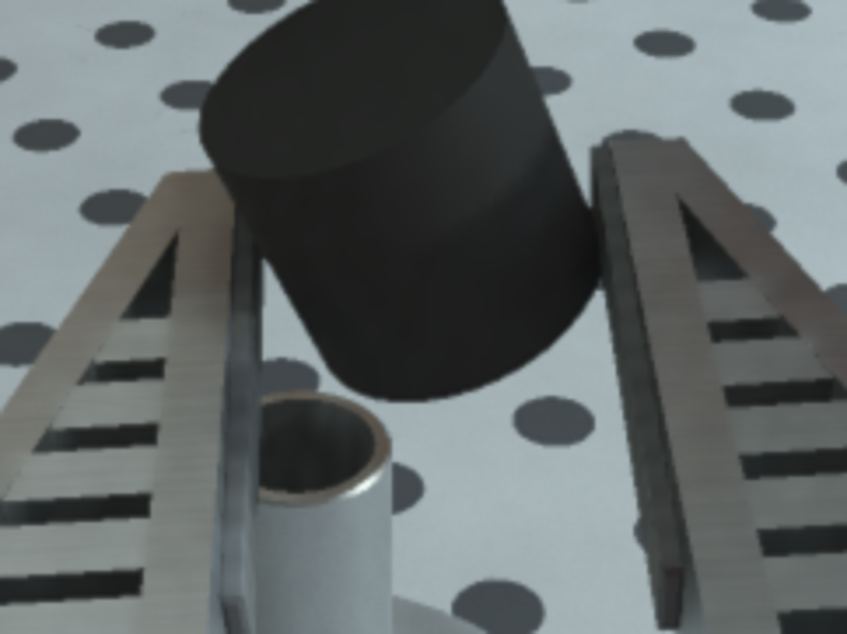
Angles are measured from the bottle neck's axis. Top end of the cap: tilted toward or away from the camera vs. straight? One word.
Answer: toward
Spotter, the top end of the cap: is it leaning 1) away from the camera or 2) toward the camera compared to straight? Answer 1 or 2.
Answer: 2
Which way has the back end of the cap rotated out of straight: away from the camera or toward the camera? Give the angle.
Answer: Toward the camera, 5°
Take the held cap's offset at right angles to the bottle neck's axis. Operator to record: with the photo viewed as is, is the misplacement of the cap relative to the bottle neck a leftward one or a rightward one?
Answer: Rightward
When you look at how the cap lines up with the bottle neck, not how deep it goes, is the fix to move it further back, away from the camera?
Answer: Yes
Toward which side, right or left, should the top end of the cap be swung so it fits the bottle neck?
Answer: right
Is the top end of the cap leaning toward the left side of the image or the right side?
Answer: Left side
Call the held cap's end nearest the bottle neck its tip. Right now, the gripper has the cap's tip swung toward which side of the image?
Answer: Right
